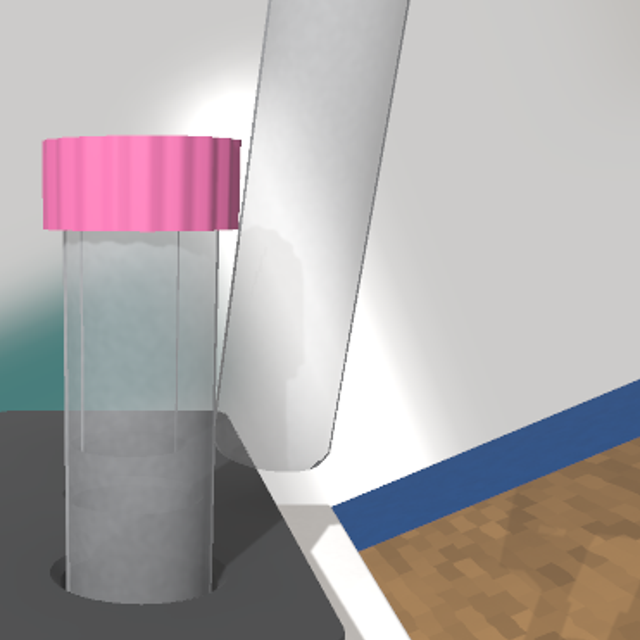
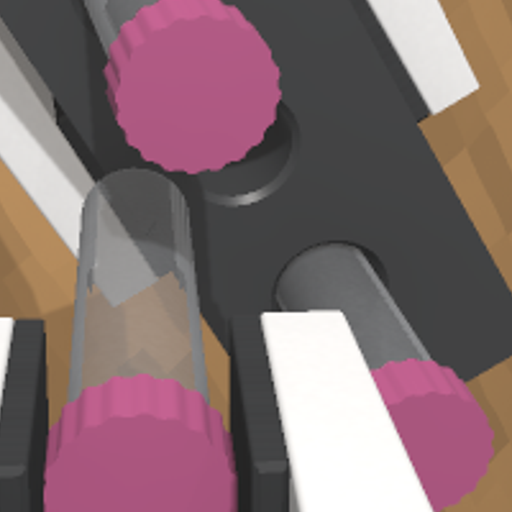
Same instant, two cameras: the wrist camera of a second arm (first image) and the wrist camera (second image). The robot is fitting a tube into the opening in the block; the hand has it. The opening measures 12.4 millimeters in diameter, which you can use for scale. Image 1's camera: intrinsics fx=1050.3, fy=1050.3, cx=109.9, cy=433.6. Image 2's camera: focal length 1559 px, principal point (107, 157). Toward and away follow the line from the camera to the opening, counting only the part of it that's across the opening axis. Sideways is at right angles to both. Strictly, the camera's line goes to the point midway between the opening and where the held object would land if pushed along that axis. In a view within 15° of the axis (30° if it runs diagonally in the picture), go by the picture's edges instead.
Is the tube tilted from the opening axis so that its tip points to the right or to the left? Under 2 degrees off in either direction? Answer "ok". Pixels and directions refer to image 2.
right
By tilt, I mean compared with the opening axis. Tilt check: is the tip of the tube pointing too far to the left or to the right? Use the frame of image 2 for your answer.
right
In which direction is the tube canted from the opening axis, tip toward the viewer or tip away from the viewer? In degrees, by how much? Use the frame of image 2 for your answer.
8.3 degrees away
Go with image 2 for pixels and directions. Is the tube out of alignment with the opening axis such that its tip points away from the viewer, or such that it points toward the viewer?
away
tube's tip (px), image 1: (269, 450)
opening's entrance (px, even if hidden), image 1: (133, 493)
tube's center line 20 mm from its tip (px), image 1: (301, 243)
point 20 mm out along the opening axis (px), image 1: (134, 290)
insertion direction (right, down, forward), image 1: [0.00, 0.98, 0.22]
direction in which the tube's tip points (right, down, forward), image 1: [-0.09, 0.93, 0.36]
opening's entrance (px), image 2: (238, 147)
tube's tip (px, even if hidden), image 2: (134, 215)
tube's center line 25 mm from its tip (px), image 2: (136, 312)
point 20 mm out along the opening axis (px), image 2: (283, 227)
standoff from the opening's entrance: 5 mm
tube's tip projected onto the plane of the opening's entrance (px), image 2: (127, 196)
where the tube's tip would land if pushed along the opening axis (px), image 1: (267, 499)
